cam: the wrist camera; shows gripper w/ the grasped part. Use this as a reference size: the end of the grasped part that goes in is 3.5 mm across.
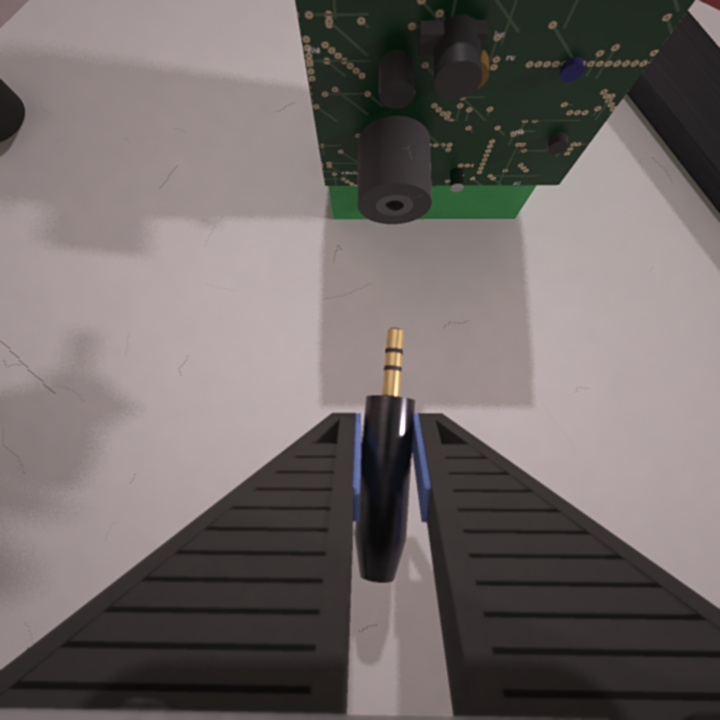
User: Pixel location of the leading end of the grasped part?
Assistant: (395, 329)

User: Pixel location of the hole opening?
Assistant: (394, 205)

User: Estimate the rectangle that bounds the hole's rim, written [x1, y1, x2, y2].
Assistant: [384, 200, 404, 210]

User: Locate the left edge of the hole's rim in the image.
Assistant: (384, 206)

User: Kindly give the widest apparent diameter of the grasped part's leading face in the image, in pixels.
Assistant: 12 px

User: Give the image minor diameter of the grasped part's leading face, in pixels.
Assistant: 3 px

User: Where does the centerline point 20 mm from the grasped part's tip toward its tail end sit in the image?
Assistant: (388, 429)

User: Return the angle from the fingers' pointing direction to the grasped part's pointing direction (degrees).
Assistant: 50°

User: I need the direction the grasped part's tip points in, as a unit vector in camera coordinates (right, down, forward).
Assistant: [0.09, -0.98, 0.19]

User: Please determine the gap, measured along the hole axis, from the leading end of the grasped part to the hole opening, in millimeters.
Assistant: 27 mm

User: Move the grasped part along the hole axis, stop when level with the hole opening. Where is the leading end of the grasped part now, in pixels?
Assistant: (394, 207)

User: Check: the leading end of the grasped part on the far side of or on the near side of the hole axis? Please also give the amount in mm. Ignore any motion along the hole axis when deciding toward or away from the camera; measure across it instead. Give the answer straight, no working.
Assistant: far side, 1 mm

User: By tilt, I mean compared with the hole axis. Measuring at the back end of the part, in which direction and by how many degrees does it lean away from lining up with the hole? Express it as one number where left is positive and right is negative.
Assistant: +5°

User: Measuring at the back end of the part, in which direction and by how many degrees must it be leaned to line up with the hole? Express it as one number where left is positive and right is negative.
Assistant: -5°

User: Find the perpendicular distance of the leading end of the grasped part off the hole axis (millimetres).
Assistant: 1 mm
